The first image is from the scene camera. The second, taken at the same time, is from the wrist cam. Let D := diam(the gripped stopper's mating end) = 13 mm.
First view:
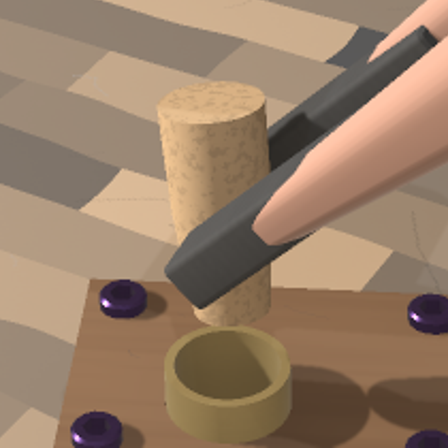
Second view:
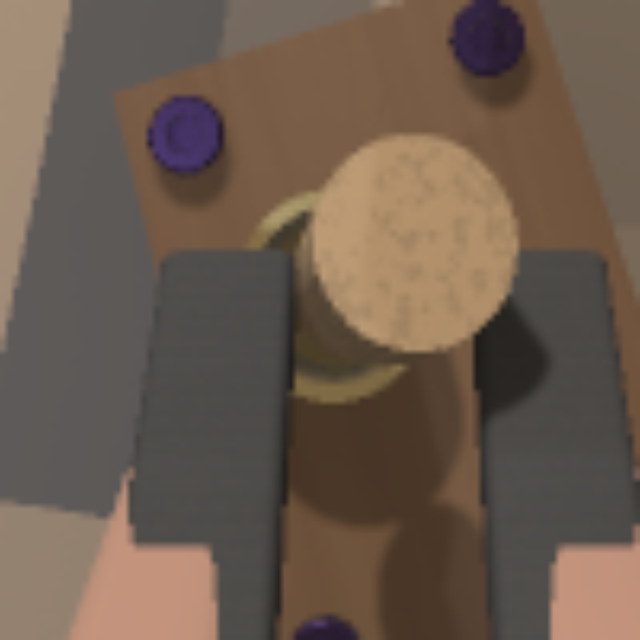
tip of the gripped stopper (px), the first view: (232, 308)
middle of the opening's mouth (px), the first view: (227, 364)
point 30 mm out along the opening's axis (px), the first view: (220, 175)
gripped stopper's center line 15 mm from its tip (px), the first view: (221, 203)
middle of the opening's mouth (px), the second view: (333, 294)
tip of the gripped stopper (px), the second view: (358, 296)
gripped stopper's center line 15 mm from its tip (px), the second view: (385, 269)
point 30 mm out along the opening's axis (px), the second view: (322, 299)
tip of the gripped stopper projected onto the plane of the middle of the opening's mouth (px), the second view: (359, 294)
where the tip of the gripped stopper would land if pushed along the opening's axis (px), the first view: (233, 354)
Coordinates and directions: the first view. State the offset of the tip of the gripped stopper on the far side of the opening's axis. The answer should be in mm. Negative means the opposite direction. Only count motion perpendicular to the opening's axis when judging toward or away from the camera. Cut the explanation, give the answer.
2
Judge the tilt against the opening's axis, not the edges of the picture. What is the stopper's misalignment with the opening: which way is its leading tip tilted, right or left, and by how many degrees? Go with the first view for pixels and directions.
Right, 4 degrees
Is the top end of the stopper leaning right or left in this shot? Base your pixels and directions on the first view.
Left.
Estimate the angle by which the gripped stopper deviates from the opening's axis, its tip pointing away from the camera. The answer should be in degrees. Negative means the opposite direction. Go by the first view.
-11
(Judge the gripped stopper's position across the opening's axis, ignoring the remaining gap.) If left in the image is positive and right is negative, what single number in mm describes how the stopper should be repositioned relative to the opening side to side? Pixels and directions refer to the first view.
+1 mm
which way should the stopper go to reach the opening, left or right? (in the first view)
left
